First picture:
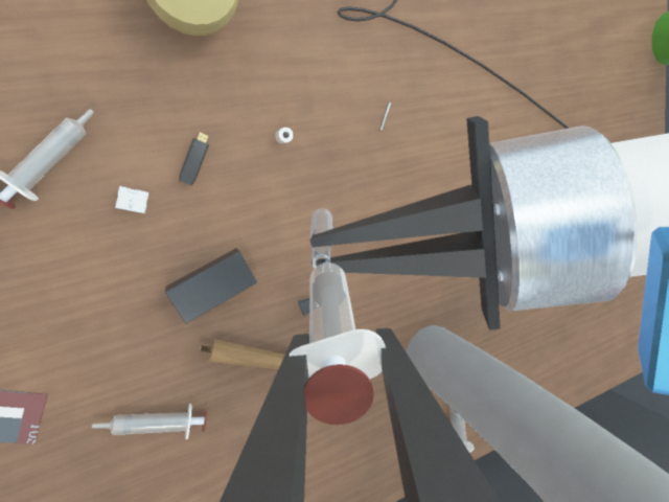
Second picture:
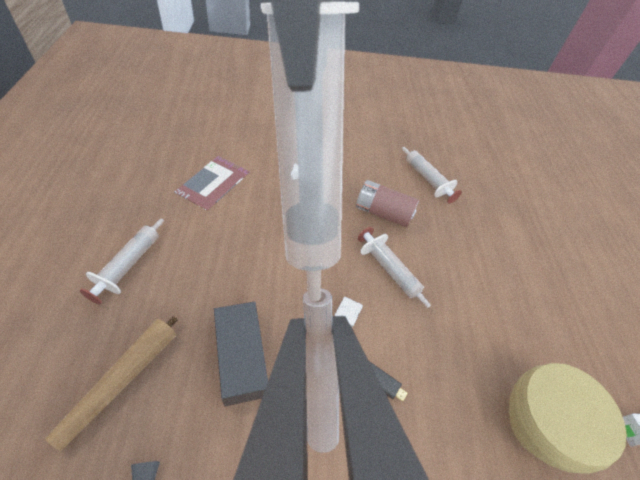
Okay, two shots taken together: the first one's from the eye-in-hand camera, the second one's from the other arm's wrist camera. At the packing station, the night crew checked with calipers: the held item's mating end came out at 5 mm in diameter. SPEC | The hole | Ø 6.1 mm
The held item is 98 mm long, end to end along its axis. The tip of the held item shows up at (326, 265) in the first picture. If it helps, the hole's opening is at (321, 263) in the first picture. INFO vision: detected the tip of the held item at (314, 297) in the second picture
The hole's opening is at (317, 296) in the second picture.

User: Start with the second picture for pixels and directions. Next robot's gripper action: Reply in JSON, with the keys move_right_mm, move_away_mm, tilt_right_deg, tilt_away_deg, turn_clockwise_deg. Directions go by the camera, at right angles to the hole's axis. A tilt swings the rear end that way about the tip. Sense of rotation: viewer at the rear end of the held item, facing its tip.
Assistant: {"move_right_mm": 1.0, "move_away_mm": 2.7, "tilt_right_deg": -1, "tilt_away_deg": 2, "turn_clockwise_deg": 0}

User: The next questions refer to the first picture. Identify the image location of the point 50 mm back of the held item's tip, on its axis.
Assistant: (330, 313)

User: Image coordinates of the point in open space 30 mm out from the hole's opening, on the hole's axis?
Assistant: (320, 289)

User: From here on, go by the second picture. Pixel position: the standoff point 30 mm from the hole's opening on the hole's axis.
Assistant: (314, 218)

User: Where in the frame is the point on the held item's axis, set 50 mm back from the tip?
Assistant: (310, 151)

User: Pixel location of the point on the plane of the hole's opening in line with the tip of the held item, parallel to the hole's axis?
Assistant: (314, 301)

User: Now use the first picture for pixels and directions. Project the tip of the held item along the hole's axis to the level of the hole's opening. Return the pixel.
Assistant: (326, 263)

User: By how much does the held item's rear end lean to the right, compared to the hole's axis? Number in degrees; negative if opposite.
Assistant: +1.8

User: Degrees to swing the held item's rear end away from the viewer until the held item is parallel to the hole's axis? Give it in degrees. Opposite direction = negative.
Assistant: +1.2
